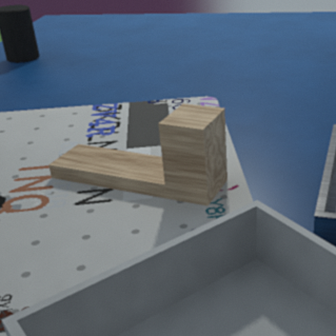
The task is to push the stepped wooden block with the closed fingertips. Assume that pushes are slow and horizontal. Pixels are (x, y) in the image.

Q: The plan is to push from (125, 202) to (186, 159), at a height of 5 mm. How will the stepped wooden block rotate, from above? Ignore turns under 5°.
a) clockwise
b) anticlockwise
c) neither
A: a
